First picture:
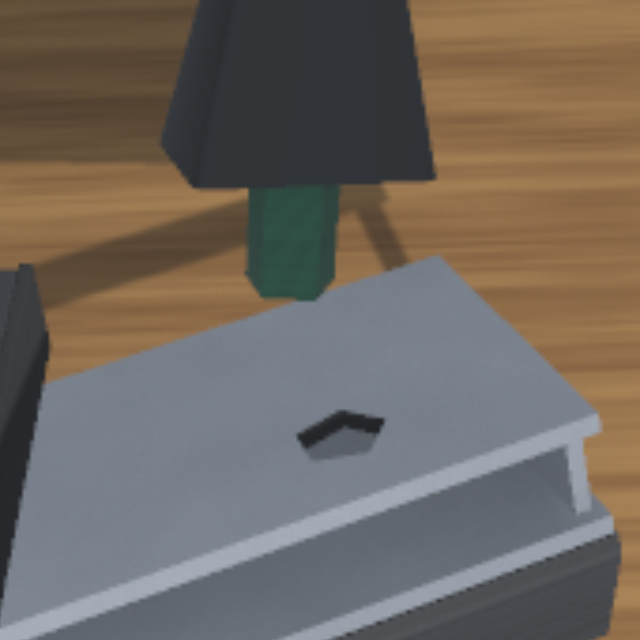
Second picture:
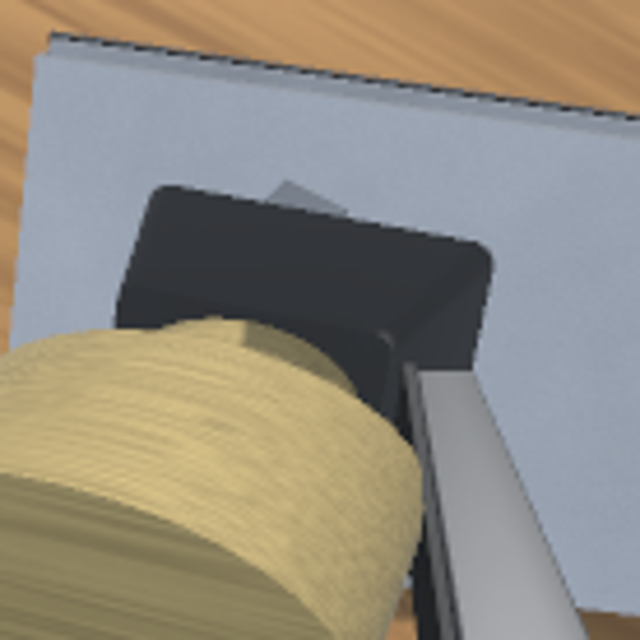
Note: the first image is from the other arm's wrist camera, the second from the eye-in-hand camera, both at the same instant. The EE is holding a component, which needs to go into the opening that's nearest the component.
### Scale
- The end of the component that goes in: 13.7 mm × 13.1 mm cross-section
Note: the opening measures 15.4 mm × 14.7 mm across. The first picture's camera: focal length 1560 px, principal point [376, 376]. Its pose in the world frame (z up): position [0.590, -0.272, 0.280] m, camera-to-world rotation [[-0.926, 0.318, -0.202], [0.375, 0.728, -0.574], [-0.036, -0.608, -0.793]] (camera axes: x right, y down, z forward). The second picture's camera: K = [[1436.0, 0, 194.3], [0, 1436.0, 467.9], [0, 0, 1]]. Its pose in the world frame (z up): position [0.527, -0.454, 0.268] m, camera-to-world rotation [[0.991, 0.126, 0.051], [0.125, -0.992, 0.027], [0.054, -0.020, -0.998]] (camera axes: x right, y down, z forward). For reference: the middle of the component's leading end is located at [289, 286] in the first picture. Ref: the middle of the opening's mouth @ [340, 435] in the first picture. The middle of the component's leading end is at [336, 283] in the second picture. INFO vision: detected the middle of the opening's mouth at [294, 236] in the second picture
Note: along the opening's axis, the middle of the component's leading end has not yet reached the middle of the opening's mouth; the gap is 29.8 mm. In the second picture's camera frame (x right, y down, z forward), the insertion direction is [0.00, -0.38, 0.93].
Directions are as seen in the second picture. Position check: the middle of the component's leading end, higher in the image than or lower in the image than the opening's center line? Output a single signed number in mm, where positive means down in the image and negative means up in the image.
-1.2

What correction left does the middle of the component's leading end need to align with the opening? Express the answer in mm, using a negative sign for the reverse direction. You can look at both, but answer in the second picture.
3.1

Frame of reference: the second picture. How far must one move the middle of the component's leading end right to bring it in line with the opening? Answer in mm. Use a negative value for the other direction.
-3.1

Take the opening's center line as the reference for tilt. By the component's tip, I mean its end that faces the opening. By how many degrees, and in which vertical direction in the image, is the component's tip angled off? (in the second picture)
2° down

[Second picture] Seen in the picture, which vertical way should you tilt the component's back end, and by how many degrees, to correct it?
Down, 2°

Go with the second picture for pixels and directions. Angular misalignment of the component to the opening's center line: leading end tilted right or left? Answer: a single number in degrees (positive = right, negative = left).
16
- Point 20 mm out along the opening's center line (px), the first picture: [316, 330]
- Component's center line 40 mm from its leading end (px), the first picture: [303, 27]
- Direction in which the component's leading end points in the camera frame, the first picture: [-0.08, 0.90, 0.42]
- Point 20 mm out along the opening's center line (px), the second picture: [304, 272]
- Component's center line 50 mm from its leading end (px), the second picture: [233, 405]
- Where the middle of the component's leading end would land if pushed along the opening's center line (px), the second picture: [316, 227]
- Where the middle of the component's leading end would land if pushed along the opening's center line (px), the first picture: [327, 445]

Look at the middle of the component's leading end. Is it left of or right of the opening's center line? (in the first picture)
Left

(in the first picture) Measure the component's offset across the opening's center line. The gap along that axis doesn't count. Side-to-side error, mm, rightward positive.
-2.5 mm

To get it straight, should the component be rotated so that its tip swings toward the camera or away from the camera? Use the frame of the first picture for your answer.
Away from the camera

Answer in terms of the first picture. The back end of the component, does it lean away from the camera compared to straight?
Yes
